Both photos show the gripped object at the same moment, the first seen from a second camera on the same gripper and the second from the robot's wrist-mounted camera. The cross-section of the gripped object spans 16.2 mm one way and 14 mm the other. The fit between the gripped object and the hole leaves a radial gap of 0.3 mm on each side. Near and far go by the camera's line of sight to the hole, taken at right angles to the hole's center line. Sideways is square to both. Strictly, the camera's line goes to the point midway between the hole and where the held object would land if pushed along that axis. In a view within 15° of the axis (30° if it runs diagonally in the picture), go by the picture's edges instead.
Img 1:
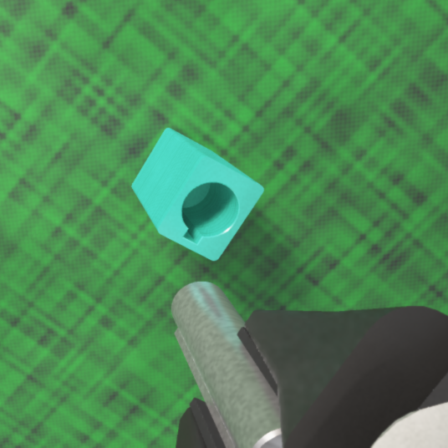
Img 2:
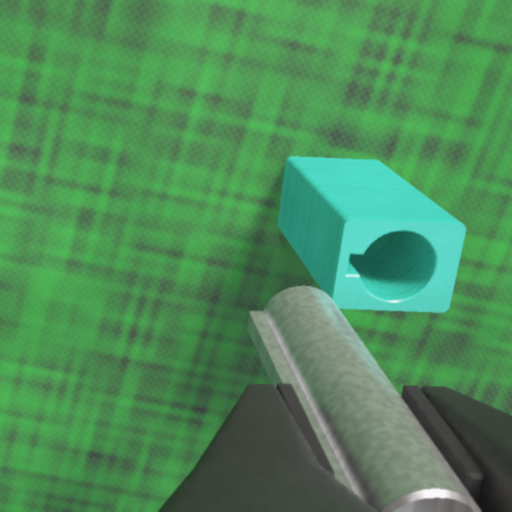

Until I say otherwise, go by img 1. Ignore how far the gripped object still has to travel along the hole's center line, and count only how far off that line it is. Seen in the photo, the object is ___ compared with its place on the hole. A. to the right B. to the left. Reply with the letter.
B

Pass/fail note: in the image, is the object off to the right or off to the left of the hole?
Off to the left

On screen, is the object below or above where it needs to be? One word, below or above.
below

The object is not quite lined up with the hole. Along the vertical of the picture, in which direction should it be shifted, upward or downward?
Upward

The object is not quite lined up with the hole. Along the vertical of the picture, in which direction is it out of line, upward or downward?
Downward

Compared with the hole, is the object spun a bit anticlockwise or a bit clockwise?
anticlockwise

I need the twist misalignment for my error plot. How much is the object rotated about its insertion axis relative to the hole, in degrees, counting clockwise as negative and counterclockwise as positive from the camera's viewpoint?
2°

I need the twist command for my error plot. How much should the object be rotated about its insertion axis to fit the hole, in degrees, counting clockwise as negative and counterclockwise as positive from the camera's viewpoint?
-2°
